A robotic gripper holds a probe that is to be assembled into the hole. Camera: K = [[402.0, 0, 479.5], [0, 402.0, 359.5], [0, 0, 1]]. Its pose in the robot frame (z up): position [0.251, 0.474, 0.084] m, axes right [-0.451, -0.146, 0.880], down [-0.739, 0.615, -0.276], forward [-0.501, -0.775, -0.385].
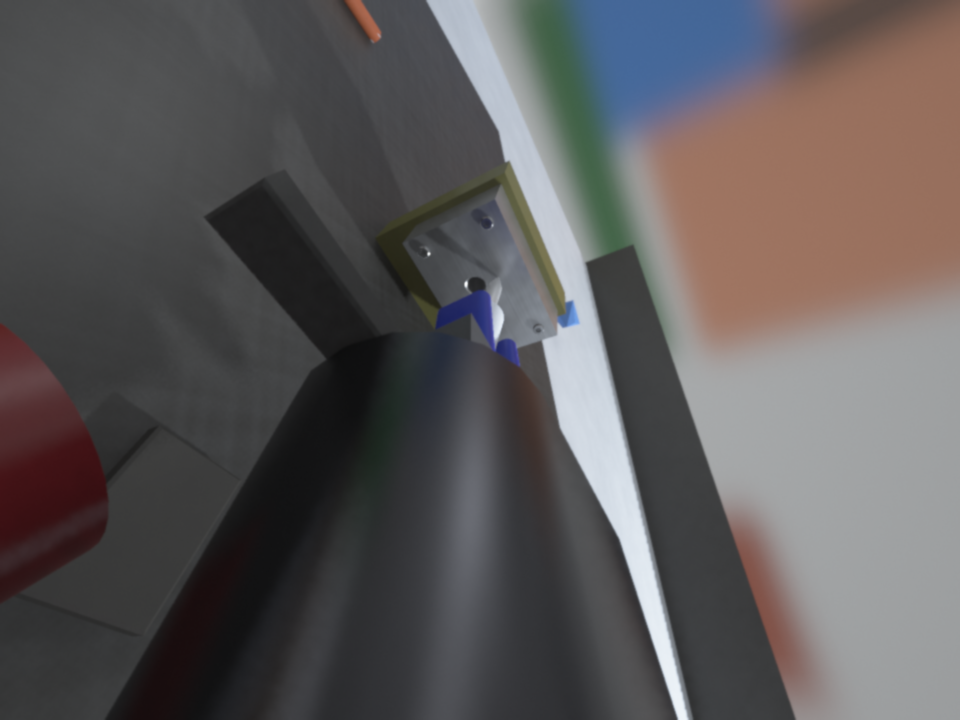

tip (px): (498, 277)
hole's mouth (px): (475, 285)
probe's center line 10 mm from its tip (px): (493, 291)
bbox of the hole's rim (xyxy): [466, 277, 485, 294]
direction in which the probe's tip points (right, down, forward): [0.20, -0.62, 0.76]
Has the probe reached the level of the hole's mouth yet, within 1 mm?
yes
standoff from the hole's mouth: 0.2 mm
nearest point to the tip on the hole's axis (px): (475, 286)
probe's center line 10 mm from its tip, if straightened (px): (494, 291)
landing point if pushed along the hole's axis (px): (498, 277)
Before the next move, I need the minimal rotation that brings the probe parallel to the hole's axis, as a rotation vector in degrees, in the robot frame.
[3, 0, 0]
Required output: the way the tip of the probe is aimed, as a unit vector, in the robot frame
[-0.01, -1.00, 0.05]
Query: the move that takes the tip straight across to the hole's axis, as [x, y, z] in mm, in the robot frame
[0.2, 0.0, -8.9]
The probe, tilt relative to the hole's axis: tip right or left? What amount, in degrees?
3 deg right
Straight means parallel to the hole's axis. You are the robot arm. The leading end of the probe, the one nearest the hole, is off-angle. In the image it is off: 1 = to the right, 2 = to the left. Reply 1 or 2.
1
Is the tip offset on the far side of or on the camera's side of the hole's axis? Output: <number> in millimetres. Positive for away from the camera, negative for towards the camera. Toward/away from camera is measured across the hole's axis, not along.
-5.7
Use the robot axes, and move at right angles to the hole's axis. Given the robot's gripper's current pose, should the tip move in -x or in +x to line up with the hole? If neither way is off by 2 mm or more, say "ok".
ok
